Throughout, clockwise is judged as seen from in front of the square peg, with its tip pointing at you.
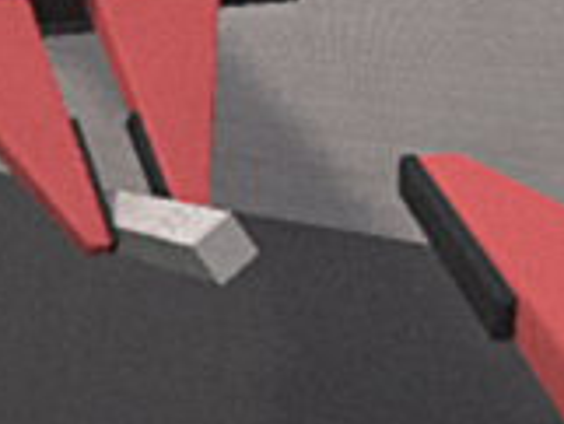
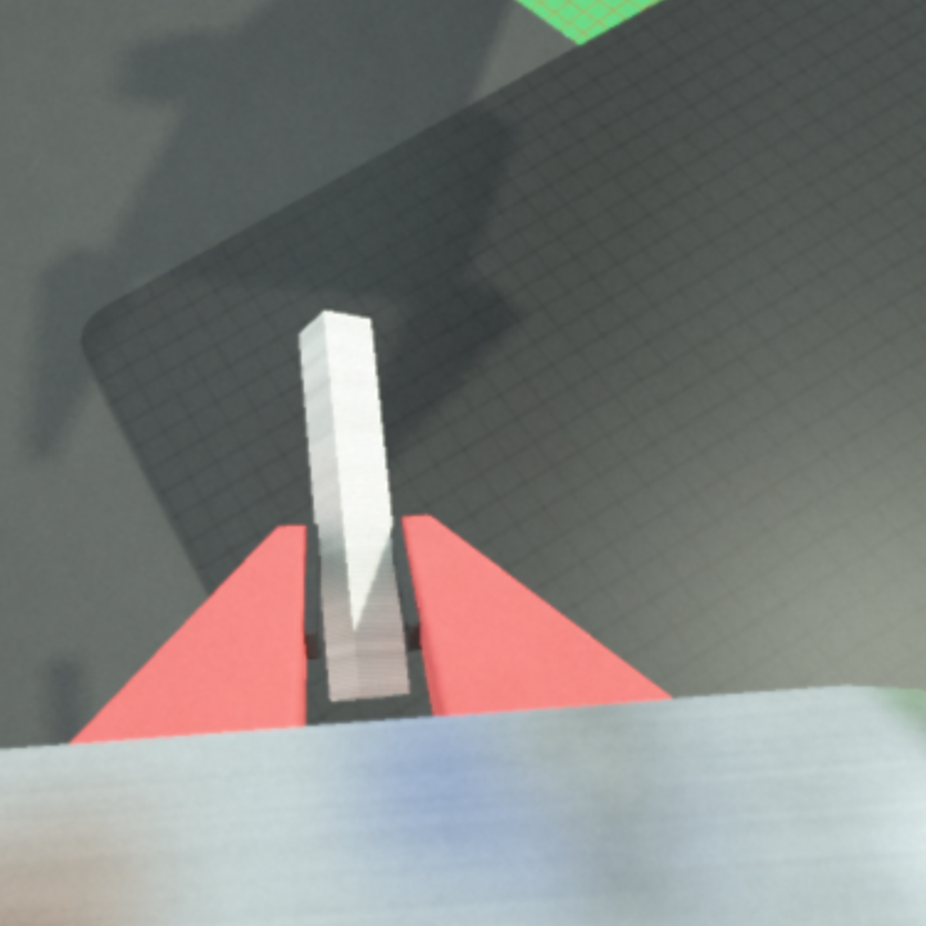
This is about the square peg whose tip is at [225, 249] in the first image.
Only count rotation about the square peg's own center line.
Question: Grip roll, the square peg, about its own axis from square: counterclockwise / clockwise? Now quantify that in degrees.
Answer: 32° counterclockwise
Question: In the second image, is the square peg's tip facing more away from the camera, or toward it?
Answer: away
